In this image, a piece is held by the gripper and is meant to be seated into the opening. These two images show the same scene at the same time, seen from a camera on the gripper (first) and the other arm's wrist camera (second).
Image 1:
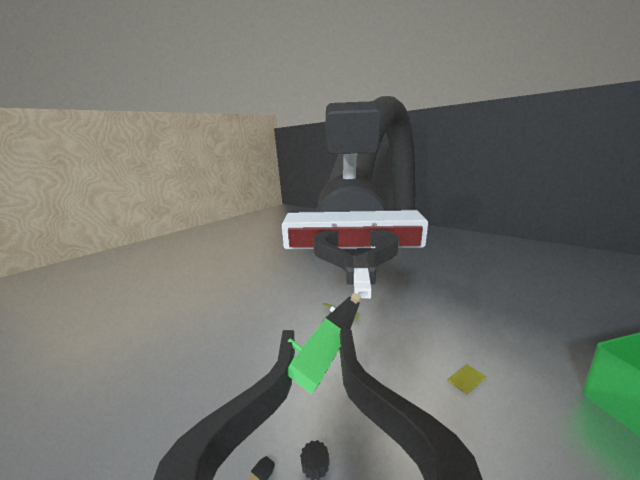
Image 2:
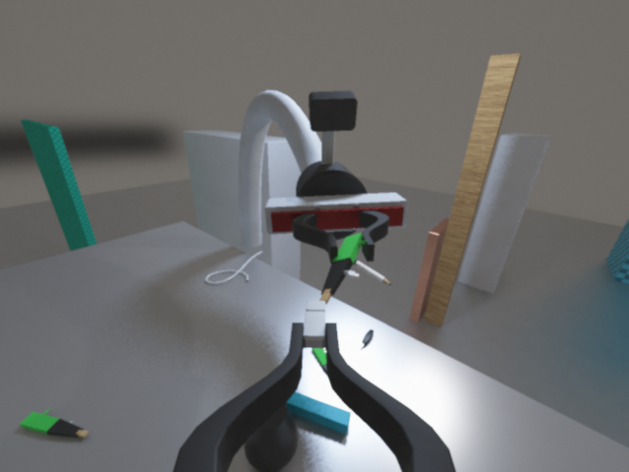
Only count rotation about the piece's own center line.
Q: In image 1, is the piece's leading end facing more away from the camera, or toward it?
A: Away

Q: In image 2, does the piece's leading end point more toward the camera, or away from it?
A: Toward

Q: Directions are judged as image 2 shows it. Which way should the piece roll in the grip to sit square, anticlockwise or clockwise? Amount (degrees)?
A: Clockwise, 26.7 deg

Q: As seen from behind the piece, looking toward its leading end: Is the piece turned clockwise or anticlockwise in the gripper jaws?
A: Clockwise

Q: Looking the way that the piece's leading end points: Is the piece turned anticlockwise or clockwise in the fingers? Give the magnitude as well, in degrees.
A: Clockwise, 26.7 deg
